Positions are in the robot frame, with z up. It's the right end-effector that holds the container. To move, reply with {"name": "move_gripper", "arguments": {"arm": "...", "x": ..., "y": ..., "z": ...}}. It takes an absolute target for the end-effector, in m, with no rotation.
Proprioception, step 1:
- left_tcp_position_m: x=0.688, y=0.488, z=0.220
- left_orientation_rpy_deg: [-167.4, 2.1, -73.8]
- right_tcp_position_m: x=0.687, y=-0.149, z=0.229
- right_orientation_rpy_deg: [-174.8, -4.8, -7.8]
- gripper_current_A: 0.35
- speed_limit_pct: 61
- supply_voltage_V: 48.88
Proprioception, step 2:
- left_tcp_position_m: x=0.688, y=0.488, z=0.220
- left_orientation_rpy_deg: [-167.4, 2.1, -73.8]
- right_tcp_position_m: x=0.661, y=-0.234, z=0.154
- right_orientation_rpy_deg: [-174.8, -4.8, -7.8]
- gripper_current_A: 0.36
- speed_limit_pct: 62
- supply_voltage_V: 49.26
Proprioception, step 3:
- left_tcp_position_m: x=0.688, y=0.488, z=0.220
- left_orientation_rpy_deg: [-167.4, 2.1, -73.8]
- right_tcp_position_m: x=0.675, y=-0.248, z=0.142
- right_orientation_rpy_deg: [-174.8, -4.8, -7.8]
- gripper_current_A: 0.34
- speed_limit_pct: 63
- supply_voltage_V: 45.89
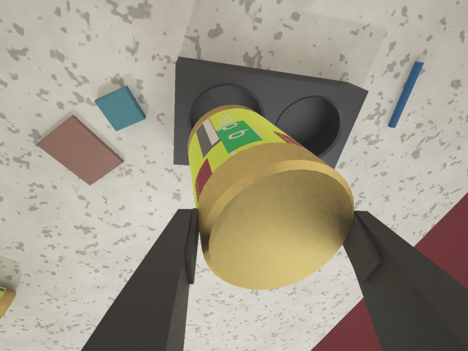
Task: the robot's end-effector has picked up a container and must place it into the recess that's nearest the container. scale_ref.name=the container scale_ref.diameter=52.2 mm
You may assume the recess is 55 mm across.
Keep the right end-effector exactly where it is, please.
{"name": "move_gripper", "arguments": {"arm": "right", "x": 0.675, "y": -0.248, "z": 0.142}}
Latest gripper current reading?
0.34 A
